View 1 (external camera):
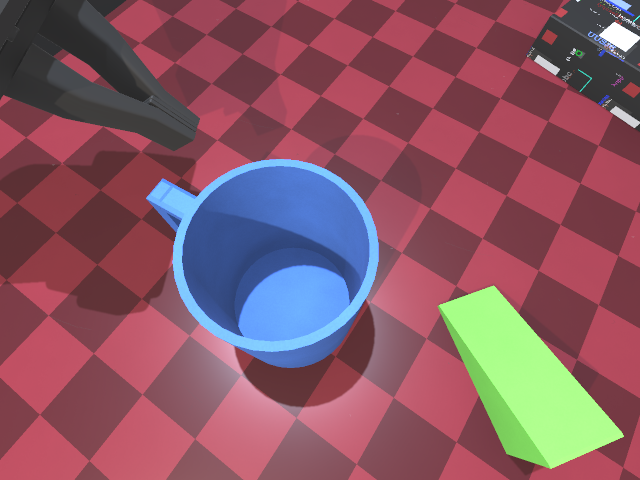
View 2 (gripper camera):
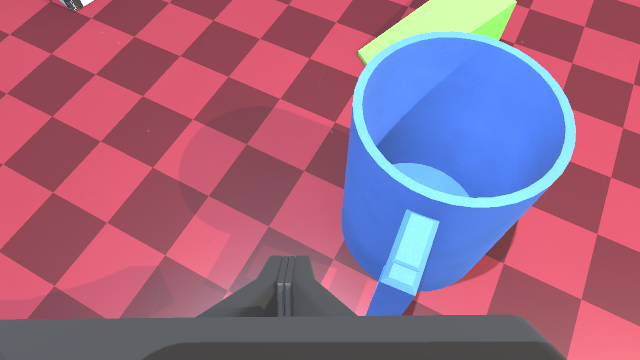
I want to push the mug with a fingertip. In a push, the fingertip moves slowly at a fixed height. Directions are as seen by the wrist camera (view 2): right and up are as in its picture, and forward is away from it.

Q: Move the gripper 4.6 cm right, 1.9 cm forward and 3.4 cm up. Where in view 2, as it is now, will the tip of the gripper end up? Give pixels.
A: [414, 180]

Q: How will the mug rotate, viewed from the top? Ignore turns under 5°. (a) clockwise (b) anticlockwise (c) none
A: c

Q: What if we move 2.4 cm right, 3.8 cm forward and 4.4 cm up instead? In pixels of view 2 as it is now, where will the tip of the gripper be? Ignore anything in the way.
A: [353, 156]

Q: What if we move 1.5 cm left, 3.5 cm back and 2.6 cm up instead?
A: [223, 212]

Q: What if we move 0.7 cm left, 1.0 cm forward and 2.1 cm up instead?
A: [273, 216]

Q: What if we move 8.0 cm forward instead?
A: [300, 246]
